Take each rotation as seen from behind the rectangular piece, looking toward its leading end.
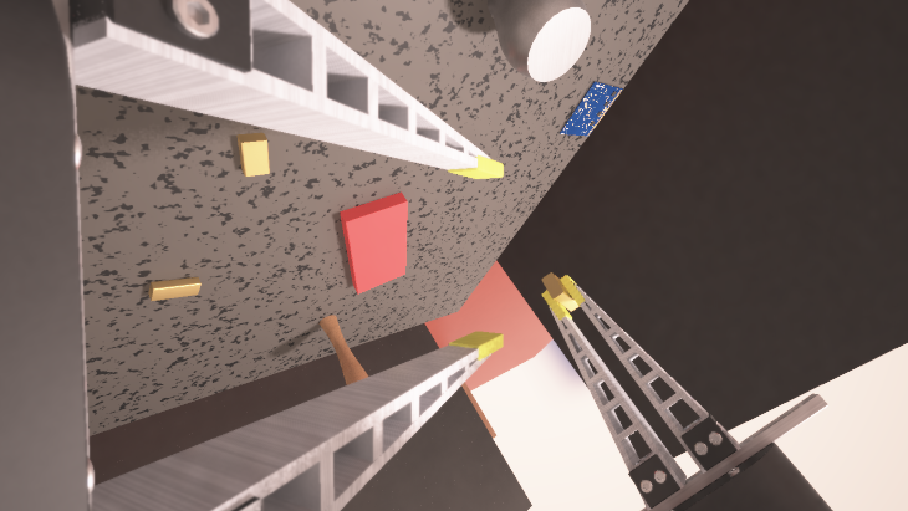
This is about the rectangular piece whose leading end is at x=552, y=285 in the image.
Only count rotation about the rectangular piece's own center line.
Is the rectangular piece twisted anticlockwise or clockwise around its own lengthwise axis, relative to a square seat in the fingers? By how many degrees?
anticlockwise, 5°

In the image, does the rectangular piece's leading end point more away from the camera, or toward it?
toward
